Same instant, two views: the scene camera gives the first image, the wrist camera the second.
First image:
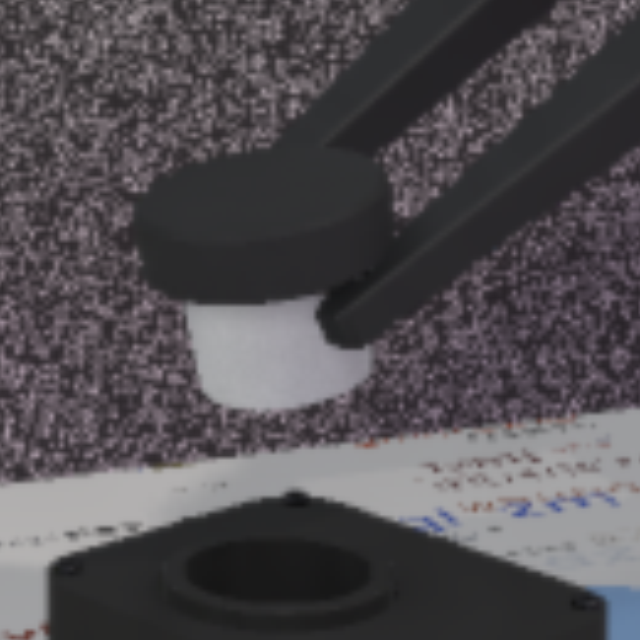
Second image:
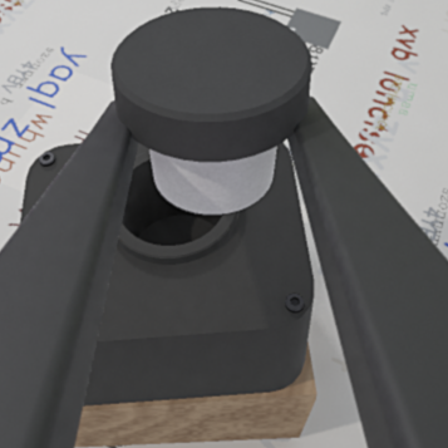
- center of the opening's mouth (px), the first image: (277, 570)
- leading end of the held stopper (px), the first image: (286, 375)
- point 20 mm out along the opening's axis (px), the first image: (279, 443)
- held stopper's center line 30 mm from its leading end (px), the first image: (259, 191)
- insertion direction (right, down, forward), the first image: [0.02, 0.96, 0.27]
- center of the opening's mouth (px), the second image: (171, 197)
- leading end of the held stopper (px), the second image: (213, 170)
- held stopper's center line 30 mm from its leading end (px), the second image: (210, 56)
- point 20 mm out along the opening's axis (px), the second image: (164, 148)
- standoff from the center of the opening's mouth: 25.7 mm
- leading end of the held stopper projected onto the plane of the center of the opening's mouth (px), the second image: (217, 234)
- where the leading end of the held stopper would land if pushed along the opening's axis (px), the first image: (284, 534)
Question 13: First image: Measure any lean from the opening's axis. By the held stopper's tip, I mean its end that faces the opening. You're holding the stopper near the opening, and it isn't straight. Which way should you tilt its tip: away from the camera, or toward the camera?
toward
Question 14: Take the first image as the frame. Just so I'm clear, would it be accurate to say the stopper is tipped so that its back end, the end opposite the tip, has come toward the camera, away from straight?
Yes
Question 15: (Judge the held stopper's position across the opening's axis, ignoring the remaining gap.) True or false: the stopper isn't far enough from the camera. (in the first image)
False
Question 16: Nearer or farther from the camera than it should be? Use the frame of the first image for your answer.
farther
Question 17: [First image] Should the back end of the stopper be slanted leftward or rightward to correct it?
It should be slanted rightward.
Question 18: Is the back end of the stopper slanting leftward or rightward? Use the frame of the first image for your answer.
It slants leftward.
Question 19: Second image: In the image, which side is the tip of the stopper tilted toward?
Left
